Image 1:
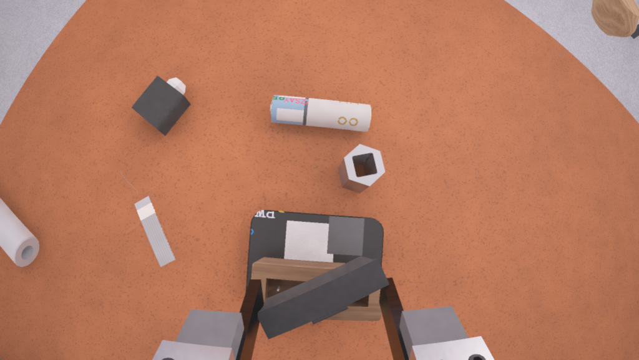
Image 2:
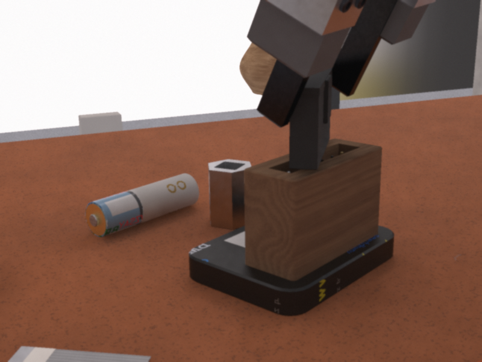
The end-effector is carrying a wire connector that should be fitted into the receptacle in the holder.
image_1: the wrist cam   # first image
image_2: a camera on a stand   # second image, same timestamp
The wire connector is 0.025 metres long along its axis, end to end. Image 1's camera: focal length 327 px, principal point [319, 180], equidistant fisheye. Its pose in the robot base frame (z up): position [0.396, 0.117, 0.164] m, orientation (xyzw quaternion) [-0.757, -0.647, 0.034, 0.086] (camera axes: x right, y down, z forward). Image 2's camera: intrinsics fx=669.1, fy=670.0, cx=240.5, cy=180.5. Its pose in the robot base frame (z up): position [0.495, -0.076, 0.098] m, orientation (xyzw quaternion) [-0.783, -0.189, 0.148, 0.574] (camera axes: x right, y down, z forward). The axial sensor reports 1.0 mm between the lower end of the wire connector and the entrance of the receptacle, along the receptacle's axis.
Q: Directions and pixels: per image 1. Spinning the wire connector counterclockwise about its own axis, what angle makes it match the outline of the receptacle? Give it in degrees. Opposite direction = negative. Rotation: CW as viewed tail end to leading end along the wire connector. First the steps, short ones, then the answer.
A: Across its leading end, its midline runs from [270, 308] to [365, 265]
Matched to the receptacle, that would run from [266, 284] to [369, 290]
So it's rolled about 28° counterclockwise
Answer: -28
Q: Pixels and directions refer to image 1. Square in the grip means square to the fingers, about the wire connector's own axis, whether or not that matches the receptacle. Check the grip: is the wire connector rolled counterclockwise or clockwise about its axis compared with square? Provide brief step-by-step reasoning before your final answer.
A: Across its leading end, its midline runs from [270, 308] to [365, 265]
Square in the fingers, that would run from [266, 288] to [369, 286]
So it's rolled about 24° counterclockwise
Answer: Counterclockwise
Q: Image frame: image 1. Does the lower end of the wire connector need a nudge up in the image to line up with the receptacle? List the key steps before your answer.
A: Leading end at [318, 288], receptacle at [317, 293]
Gap along the axis ≈ 1.0 mm
Pushed straight in, it lands at [318, 287]
Its miss has a component of 6.0 px up in the image
Scale that way ≈ 2.58 px/mm
Offset = 6.0 / 2.58 = 2.3 mm
Answer: No
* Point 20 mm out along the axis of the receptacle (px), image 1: [321, 304]
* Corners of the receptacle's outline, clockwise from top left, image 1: [266, 278], [369, 284], [368, 306], [264, 300]
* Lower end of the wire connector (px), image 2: [311, 153]
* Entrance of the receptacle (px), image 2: [316, 157]
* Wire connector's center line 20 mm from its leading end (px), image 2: [312, 92]
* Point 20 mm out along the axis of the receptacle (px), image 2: [317, 95]
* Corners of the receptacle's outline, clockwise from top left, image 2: [268, 168], [338, 143], [360, 147], [291, 173]
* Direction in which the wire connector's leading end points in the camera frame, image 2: [0.02, 0.95, 0.30]
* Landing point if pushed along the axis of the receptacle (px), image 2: [310, 156]
